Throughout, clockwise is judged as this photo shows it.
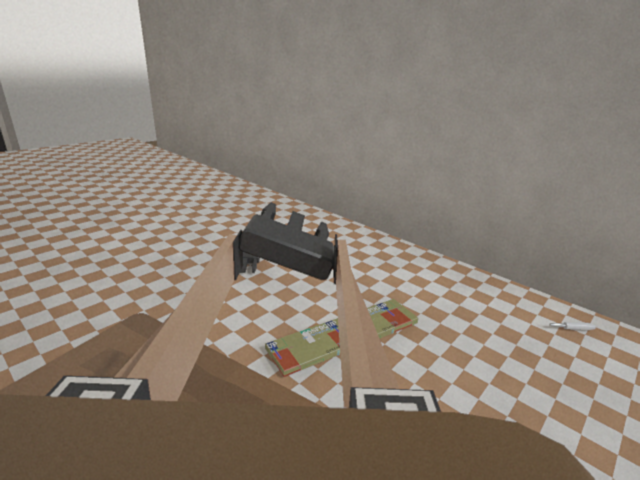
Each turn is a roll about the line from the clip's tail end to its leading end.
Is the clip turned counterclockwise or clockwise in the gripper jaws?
clockwise
